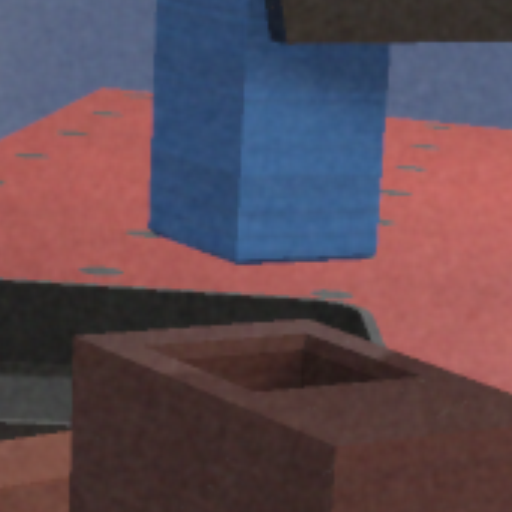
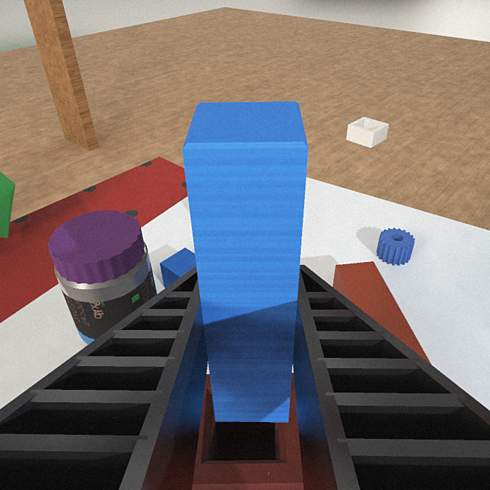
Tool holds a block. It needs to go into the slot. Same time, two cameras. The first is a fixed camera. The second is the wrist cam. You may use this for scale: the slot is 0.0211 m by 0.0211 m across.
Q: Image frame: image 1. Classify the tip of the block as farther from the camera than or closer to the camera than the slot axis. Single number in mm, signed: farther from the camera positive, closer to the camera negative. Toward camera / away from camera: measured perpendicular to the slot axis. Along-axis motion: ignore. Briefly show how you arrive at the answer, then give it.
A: Image 1: tip at (261, 247), slot at (282, 361)
Image 2: tip at (252, 391), slot at (243, 422)
Let g be the gap along the axis, d the offset away from image 1's camera, and s the offset to the right in image 1
s ≈ -3.2 mm
In image 1 it looks 13.4 mm out along the axis: 0.97 g + 0.22 d = 13.4
In image 2 it looks 2.8 mm across the axis (right is positive): 0.79 d - 0.61 s = 2.8
Solving: g = 13.6 mm, d = 1.1 mm
Answer: +1.1
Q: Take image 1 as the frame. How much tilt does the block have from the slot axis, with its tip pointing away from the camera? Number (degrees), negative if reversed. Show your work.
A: If it were straight, the block would be seen about 80° from end-on
It's seen about 80° from end-on
Its rear end leans 80 - 80 = 0°
Answer: 0
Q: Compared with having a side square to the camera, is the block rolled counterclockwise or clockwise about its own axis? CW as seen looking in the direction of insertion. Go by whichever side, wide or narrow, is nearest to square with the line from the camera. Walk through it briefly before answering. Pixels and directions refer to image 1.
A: Across its tip, its midline runs from (196, 250) to (324, 244)
Square to the camera, that would run from (185, 241) to (337, 253)
So it's rolled about 33° counterclockwise
Answer: Counterclockwise
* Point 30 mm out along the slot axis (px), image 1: (296, 112)
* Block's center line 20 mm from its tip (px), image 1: (270, 78)
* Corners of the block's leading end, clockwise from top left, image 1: (156, 235), (283, 230), (367, 259), (237, 265)
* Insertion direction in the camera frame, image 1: [-0.10, 0.94, 0.32]
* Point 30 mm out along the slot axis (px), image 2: (241, 361)
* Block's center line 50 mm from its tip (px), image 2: (249, 258)
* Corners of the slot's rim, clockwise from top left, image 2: (211, 392), (276, 391), (280, 457), (207, 458)
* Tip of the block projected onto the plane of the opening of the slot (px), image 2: (252, 416)
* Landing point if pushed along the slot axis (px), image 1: (256, 357)
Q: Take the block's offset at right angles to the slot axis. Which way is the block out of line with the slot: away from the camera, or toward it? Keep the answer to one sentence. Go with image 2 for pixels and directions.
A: It is out of line away from the camera.
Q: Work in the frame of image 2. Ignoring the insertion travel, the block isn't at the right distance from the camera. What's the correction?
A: Bring it closer to the camera.
